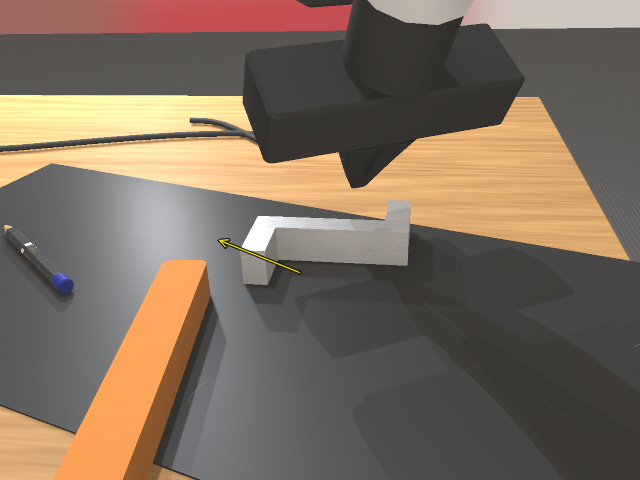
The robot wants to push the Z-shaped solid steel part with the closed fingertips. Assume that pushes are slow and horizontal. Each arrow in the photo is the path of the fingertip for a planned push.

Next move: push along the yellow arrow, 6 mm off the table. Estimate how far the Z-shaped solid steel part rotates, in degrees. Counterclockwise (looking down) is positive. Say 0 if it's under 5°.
-33

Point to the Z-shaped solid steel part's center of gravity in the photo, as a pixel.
(331, 240)
